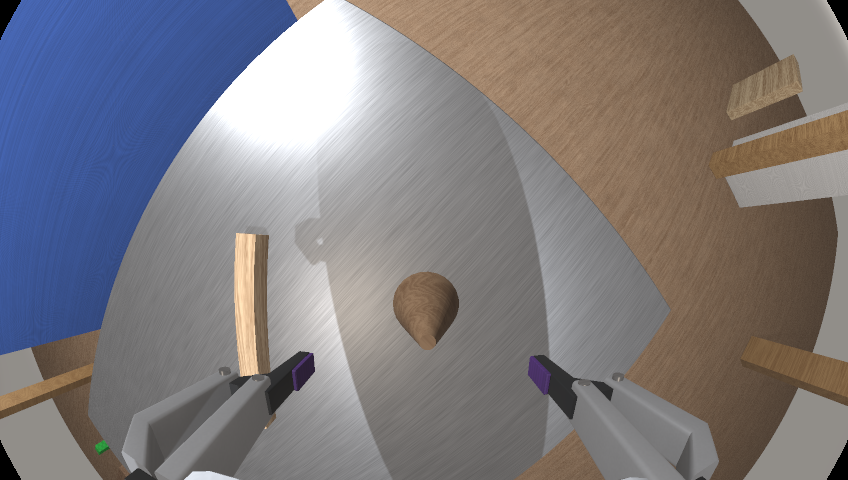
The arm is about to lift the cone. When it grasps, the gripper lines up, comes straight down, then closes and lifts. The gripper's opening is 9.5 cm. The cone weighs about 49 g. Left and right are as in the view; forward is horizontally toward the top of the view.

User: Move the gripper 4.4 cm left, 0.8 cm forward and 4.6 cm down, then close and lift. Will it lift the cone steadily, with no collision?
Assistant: No.
